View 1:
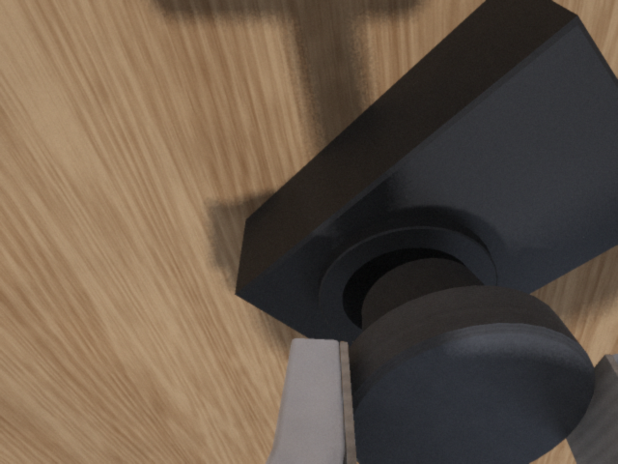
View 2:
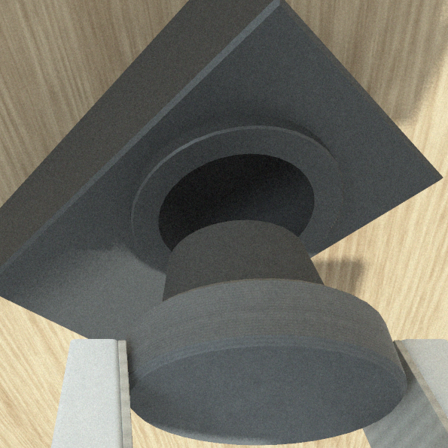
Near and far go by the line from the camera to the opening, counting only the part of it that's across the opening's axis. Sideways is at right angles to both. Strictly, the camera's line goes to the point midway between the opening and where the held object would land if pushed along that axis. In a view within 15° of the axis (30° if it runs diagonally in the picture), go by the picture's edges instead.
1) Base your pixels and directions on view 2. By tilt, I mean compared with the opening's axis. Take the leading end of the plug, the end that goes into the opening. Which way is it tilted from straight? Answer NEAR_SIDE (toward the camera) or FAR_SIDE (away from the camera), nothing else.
NEAR_SIDE
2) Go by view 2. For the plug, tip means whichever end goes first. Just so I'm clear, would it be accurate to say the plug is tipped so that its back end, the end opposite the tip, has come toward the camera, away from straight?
No
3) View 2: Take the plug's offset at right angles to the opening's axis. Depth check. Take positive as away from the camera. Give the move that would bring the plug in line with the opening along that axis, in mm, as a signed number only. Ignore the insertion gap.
-4.6
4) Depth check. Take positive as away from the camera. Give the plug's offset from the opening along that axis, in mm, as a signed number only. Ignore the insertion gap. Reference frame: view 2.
+4.6
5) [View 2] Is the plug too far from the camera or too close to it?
Too far from the camera, by 4.6 mm.
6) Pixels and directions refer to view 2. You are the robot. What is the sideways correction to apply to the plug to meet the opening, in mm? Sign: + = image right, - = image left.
+2.5 mm
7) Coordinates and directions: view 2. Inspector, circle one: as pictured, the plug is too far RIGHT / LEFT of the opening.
Left
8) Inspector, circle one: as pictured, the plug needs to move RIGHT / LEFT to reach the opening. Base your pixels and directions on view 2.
Right
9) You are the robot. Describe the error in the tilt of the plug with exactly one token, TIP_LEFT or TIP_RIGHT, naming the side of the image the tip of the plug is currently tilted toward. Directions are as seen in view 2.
TIP_RIGHT
